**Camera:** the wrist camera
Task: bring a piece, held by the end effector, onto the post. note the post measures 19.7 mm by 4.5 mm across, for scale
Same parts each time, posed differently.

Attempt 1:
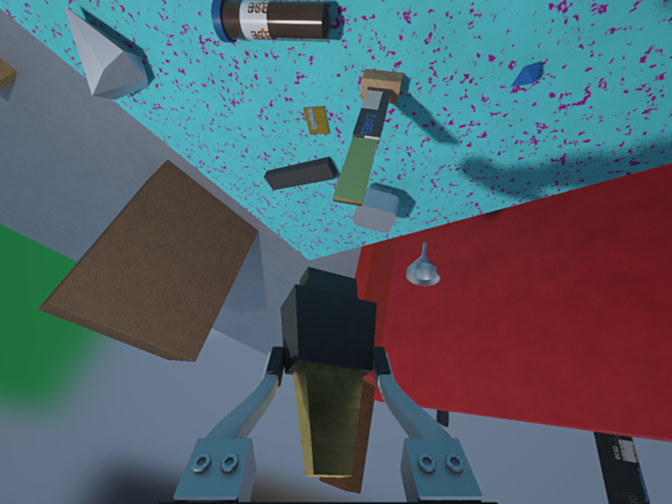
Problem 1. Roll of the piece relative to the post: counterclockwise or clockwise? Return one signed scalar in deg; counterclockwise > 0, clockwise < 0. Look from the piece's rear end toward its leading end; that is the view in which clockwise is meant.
-23
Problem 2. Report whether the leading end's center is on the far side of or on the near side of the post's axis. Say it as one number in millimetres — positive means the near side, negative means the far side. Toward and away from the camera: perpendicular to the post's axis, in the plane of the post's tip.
-3.5
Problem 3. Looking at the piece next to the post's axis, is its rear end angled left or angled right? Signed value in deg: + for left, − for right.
-13
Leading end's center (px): [328, 279]
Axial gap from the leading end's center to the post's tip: 55.7 mm

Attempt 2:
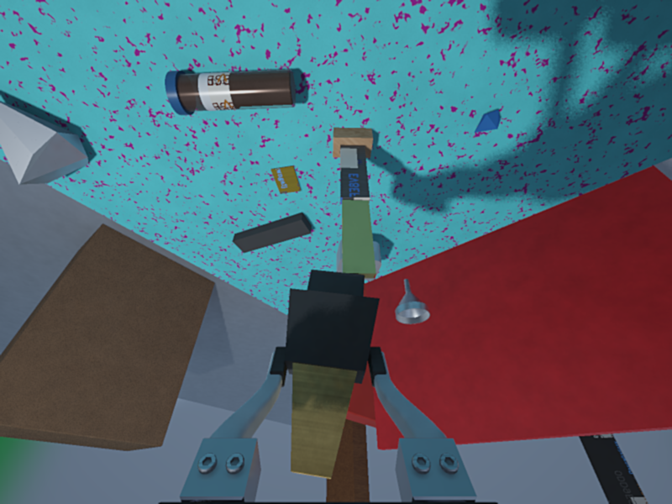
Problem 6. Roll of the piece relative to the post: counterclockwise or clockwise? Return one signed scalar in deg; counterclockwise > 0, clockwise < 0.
0
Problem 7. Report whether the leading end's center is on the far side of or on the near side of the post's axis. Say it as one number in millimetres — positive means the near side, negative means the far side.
+8.7
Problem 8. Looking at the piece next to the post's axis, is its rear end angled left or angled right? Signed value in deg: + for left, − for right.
+6
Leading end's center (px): [337, 278]
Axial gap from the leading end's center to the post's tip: 7.2 mm

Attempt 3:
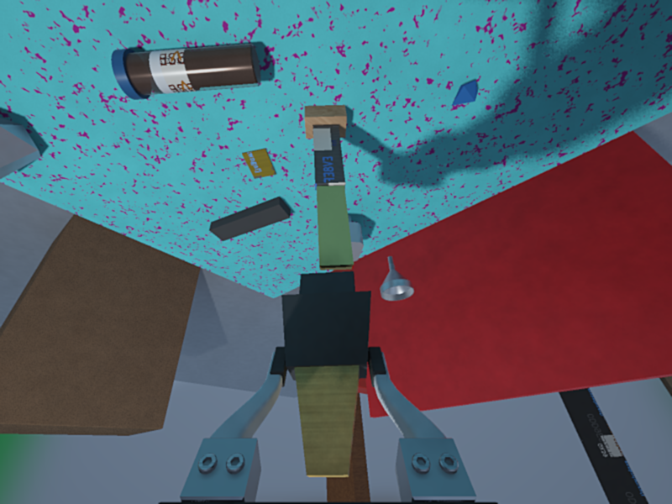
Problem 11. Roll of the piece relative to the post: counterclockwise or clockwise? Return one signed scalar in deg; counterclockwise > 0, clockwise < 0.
+5
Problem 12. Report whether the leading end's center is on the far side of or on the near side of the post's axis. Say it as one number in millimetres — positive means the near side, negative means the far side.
+0.7
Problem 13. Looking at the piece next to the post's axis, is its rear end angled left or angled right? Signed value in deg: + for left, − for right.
+3
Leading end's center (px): [328, 279]
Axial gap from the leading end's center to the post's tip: 7.1 mm

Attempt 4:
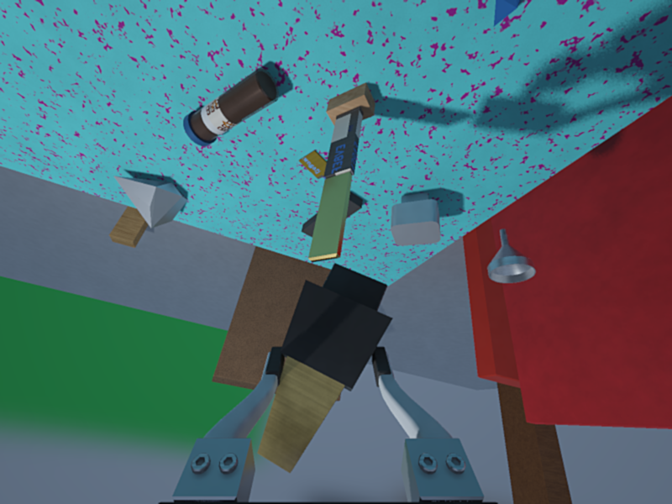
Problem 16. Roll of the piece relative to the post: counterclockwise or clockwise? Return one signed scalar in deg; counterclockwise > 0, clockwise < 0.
-29
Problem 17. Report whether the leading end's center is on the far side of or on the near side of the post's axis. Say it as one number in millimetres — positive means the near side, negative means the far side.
+10.7
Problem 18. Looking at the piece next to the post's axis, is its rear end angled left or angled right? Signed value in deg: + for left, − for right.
+17
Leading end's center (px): [359, 278]
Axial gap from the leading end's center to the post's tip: 14.3 mm

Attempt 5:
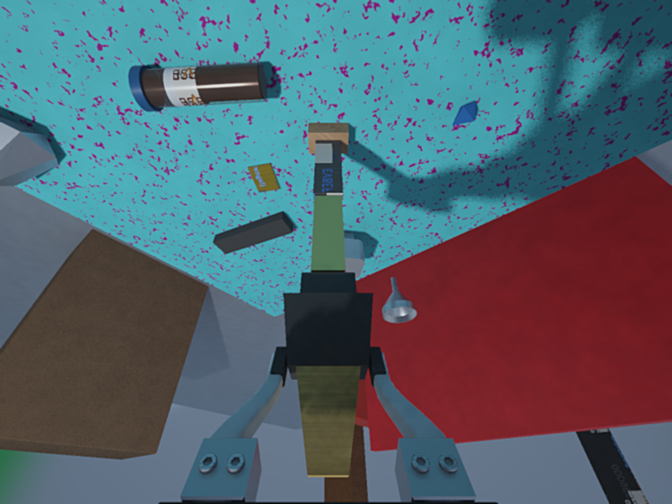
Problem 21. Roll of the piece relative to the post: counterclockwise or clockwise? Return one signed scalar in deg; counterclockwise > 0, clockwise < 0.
0
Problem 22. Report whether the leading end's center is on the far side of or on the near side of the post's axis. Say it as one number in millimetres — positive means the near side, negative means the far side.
0.0
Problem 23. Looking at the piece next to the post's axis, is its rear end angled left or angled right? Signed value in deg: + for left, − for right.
0
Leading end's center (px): [328, 279]
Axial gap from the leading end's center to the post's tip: 3.6 mm

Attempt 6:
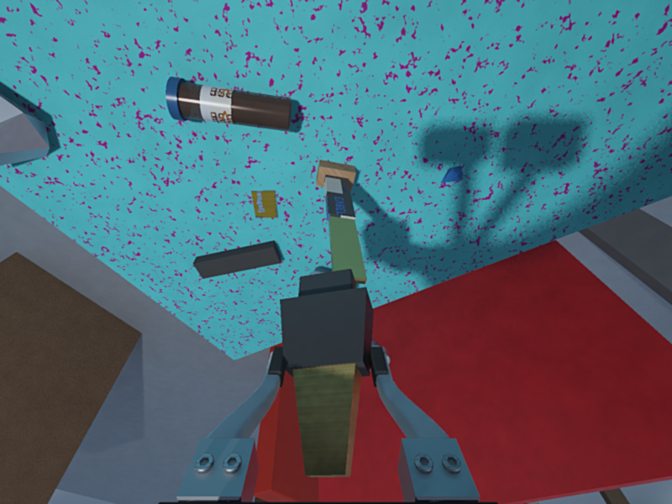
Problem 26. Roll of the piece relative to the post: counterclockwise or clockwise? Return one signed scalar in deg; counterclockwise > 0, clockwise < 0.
+26
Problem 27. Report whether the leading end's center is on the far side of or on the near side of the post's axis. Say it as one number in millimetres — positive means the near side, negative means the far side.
+6.5
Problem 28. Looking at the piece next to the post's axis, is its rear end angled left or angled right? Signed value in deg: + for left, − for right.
+3
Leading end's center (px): [328, 279]
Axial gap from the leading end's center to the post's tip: 3.8 mm

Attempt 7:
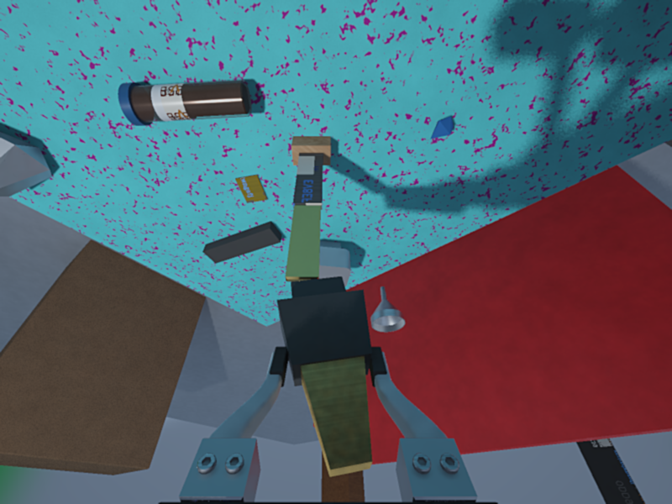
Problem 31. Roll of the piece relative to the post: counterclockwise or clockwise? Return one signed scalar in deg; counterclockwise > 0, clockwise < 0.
-1
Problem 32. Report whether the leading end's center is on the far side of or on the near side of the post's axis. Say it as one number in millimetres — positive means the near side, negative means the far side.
+1.2
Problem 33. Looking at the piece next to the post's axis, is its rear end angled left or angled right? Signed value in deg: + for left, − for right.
-9
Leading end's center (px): [316, 287]
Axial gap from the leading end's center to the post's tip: 5.1 mm

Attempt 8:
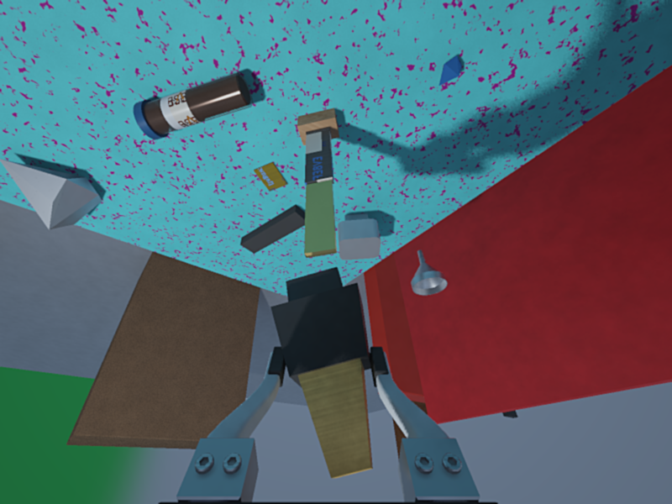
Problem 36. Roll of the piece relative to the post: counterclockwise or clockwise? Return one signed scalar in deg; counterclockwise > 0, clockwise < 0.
-1
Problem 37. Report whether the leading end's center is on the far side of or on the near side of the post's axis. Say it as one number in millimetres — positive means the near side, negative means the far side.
+4.4
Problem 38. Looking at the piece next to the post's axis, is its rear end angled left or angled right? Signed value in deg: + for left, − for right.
-9
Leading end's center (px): [314, 280]
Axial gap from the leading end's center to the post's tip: 21.4 mm
